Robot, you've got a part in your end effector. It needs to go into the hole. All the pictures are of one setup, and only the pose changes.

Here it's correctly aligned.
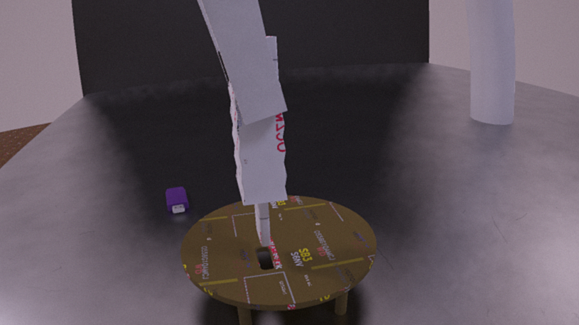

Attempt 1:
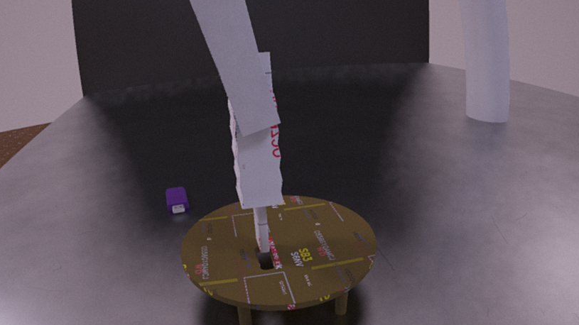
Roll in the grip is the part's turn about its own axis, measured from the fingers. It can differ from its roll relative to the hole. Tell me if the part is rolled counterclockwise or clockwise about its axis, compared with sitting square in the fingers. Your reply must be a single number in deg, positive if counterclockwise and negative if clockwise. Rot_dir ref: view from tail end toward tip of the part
0
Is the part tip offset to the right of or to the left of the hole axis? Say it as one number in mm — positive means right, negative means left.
-1
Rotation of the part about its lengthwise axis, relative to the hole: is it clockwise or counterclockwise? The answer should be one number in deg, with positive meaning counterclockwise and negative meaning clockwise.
0
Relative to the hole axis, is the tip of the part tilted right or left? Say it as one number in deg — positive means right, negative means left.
1
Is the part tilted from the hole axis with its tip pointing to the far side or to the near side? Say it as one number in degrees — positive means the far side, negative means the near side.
-7

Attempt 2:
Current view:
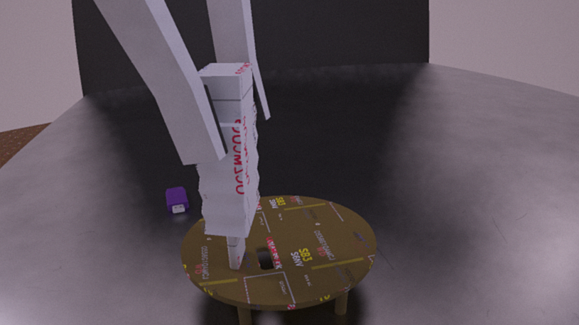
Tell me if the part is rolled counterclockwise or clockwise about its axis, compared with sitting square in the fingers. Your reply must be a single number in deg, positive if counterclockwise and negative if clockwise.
13
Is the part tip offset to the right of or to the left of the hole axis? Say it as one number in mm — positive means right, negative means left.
-11
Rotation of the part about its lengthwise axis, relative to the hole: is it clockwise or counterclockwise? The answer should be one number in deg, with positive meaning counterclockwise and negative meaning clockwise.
-19
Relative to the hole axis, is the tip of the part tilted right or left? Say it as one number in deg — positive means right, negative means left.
-1
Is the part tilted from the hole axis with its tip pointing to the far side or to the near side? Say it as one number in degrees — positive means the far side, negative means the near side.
6

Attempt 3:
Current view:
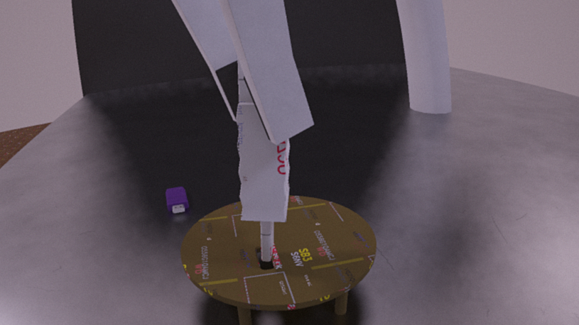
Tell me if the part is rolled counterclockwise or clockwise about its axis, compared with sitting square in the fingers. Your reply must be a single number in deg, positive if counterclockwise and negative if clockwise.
-29
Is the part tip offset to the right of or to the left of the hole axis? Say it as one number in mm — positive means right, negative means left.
1
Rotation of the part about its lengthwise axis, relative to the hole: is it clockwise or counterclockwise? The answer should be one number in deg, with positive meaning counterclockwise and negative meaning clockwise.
-16
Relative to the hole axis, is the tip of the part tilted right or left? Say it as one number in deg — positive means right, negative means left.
-2
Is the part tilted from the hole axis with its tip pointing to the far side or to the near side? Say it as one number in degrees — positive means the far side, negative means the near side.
1

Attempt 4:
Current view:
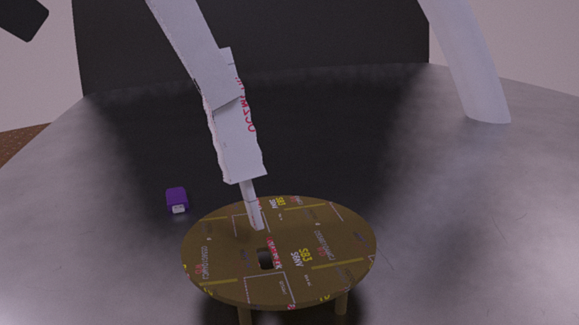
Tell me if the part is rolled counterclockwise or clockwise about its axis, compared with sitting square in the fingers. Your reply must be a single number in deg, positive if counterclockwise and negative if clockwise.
6
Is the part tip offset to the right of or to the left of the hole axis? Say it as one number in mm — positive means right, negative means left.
-2
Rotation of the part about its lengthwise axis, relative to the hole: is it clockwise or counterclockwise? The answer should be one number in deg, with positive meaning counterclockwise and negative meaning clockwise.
6
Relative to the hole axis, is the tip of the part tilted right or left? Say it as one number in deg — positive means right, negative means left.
11
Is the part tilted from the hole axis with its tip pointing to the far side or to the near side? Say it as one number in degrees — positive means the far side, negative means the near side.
-18

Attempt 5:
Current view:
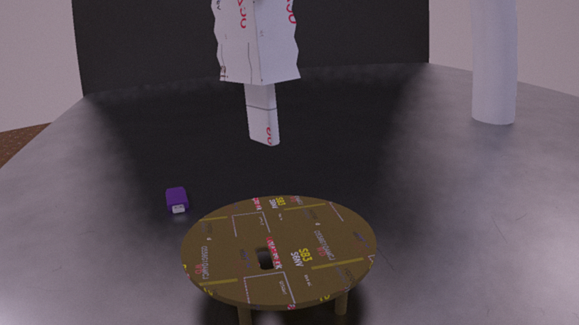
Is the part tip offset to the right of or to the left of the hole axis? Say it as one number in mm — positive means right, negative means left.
3
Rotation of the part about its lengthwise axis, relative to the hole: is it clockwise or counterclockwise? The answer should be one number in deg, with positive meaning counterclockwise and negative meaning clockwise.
25
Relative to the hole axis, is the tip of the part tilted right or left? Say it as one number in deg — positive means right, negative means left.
2
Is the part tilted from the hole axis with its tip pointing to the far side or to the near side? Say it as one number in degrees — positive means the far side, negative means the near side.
0

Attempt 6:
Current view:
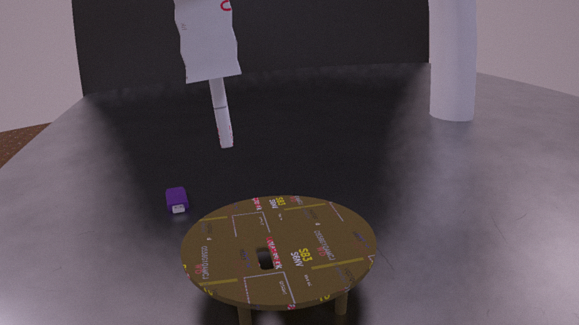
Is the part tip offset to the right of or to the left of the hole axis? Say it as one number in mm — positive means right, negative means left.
-10
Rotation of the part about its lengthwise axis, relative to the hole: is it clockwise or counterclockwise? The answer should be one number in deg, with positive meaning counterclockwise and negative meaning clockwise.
-4
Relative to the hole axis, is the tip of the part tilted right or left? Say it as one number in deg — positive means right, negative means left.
5
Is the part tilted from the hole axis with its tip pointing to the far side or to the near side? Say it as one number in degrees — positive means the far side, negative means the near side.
0
